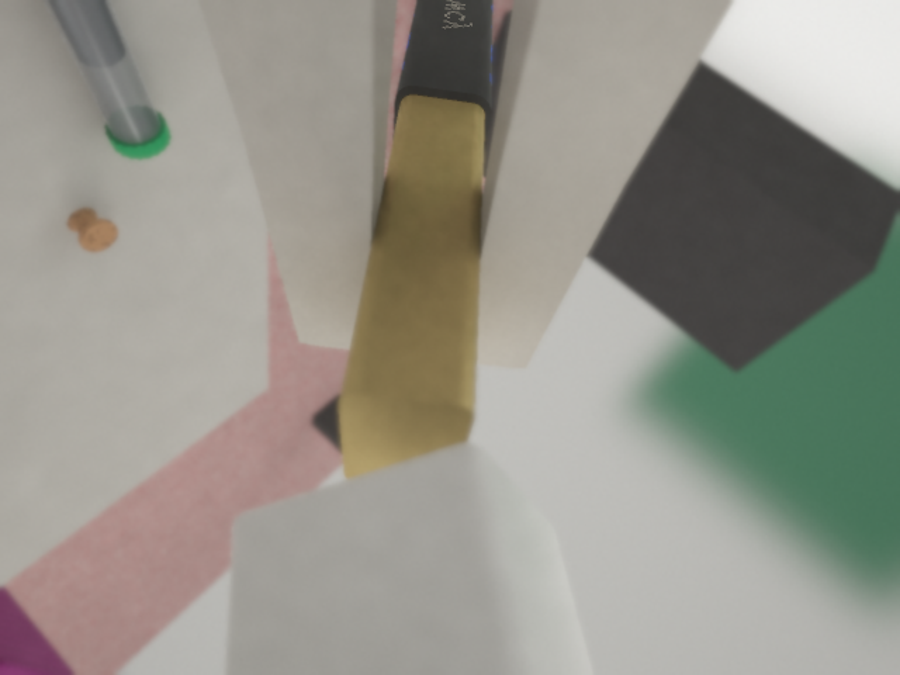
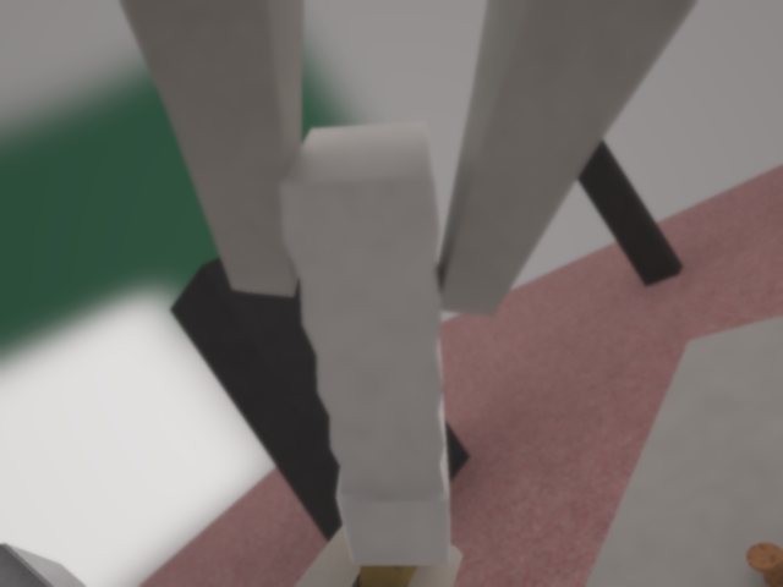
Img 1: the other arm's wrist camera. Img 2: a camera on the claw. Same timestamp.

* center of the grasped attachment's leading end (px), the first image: (418, 522)
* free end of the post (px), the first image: (402, 449)
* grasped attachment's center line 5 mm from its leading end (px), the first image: (428, 597)
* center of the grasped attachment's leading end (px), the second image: (401, 505)
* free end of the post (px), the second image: (404, 525)
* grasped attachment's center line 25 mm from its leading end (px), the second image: (390, 407)
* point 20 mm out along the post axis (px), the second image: (420, 470)
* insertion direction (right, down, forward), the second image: [-0.11, 0.74, 0.66]
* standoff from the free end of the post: 5 mm
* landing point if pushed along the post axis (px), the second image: (398, 518)
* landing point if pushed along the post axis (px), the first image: (424, 455)

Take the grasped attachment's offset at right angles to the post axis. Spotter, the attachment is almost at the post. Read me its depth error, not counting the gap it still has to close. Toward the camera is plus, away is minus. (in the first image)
-1 mm

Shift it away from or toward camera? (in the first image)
Toward

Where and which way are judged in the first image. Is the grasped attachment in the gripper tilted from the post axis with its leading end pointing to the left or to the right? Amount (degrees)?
13° left

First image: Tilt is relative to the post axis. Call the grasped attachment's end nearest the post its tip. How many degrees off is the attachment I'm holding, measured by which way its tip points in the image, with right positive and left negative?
-13°

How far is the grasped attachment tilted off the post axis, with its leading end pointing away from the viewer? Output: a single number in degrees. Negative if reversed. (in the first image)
-1

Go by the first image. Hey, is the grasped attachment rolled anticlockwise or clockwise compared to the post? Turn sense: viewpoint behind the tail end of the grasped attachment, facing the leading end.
anticlockwise

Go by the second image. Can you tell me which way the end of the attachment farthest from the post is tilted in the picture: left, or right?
Left

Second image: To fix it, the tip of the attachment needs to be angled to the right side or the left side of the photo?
It needs to be angled to the left side.
